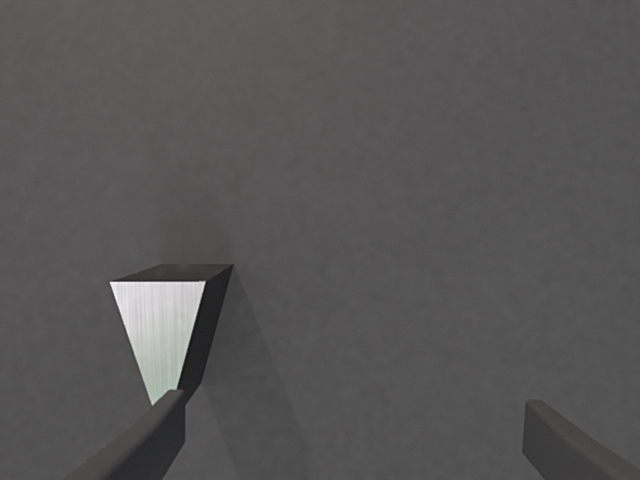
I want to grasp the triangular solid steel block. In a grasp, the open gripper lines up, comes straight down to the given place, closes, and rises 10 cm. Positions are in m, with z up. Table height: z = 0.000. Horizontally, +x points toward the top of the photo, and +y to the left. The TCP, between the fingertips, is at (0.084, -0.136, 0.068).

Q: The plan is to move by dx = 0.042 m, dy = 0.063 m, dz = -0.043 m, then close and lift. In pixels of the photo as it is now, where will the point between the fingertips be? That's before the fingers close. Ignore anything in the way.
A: (179, 252)

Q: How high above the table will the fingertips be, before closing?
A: 0.025 m

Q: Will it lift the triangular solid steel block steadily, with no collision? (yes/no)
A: no

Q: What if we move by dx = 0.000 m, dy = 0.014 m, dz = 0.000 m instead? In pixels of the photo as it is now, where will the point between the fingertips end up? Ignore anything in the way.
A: (301, 422)

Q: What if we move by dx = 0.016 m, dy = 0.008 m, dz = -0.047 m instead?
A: (325, 318)

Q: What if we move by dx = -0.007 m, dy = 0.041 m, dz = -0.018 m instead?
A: (223, 412)
